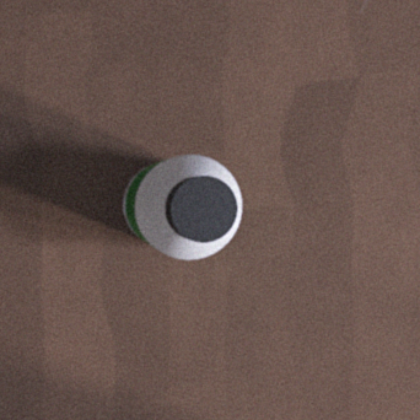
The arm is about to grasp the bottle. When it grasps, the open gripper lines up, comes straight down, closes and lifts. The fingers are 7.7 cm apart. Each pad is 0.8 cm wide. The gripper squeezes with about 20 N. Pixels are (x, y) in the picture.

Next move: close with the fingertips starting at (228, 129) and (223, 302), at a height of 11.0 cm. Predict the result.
It slips out as the fingers close.
